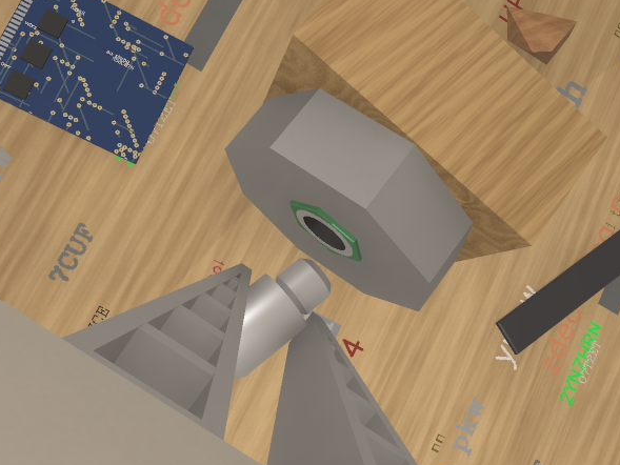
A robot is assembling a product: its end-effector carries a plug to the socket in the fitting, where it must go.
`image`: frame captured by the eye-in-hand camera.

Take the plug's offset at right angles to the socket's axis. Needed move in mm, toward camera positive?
13.2 mm
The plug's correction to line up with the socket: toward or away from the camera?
Toward
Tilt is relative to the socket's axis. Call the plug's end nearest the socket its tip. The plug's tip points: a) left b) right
b
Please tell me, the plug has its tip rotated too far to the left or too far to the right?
Too far to the right.
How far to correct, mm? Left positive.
6.4 mm
